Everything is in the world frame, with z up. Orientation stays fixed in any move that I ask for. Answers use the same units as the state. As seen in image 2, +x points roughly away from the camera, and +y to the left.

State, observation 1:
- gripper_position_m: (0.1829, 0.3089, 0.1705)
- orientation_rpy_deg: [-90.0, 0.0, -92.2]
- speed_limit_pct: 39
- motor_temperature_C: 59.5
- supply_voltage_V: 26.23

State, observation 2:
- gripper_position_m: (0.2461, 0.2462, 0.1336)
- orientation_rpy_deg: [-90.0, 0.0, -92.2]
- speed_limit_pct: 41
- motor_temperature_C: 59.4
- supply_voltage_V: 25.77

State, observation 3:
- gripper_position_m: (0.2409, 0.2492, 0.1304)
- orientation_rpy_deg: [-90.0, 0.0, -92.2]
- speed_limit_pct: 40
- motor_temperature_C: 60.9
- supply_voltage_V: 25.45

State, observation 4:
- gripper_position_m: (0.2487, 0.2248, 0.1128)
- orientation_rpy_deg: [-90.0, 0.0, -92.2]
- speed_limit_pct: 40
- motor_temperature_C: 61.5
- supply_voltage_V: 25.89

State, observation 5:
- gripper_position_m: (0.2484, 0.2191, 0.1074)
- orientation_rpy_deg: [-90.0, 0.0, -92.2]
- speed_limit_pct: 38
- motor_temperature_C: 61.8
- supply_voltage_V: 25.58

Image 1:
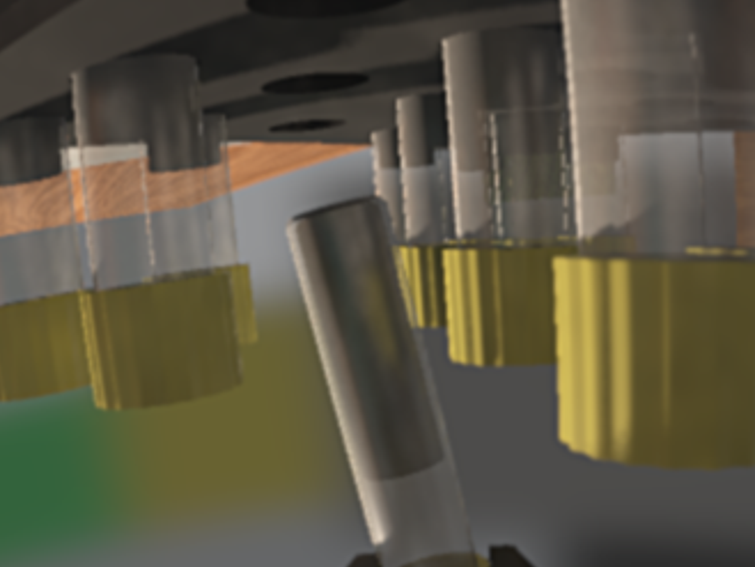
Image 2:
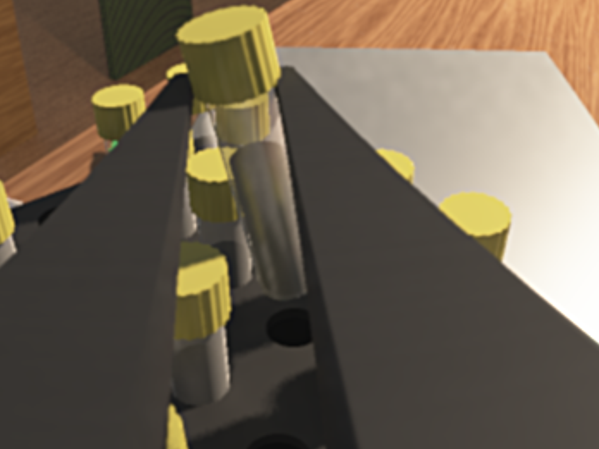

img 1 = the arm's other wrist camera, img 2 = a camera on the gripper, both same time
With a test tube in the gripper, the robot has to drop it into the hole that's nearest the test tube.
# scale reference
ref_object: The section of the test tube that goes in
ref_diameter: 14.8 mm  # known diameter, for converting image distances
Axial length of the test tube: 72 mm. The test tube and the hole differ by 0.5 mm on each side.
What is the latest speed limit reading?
38%
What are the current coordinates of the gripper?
(0.2484, 0.2191, 0.1074)
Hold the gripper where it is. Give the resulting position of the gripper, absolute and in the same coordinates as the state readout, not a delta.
(0.2484, 0.2191, 0.1074)
